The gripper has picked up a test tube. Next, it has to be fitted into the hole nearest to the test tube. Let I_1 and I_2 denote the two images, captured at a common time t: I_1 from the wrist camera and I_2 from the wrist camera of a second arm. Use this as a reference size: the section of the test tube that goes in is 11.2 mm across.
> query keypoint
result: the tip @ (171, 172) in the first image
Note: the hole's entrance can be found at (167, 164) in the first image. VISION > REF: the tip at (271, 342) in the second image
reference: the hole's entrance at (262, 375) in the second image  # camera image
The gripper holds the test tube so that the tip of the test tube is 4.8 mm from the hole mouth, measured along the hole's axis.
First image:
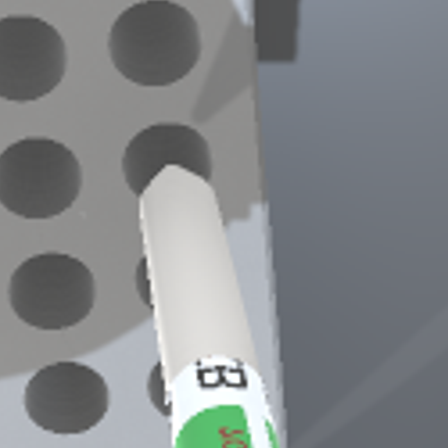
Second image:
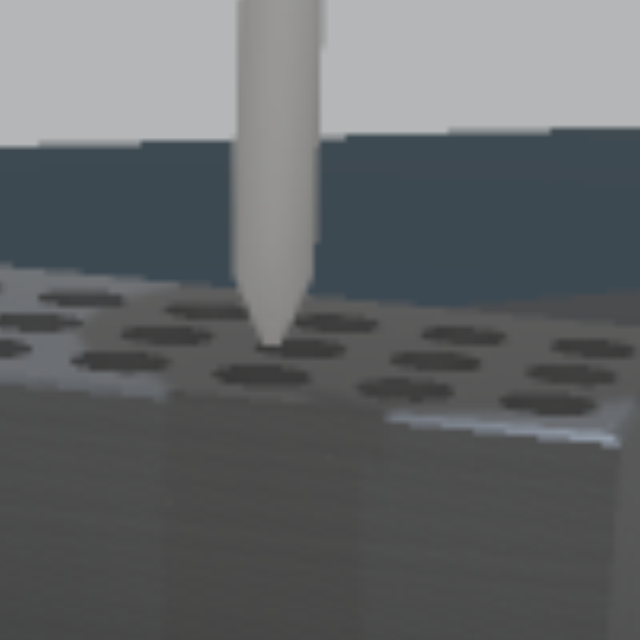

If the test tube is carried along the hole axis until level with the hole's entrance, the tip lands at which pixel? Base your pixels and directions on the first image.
(168, 157)

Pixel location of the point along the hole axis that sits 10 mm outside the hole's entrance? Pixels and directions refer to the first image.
(173, 196)

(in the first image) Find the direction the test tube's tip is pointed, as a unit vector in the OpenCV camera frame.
[-0.01, -0.31, 0.95]

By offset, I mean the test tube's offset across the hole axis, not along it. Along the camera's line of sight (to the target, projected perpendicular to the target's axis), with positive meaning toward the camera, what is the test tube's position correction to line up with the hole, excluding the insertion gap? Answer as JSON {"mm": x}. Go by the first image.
{"mm": -1.1}

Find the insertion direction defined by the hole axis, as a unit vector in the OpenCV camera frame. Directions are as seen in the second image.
[-0.08, 0.96, 0.27]

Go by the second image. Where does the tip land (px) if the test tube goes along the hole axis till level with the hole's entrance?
(270, 376)

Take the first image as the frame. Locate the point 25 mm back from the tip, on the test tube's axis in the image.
(189, 263)

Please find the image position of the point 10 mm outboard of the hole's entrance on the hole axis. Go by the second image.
(264, 305)

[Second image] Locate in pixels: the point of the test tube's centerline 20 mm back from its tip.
(275, 199)

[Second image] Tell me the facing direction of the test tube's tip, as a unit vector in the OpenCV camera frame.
[-0.08, 0.96, 0.27]

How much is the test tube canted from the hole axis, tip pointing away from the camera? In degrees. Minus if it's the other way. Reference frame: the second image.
0

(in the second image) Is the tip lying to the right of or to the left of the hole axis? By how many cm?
0.11 cm right
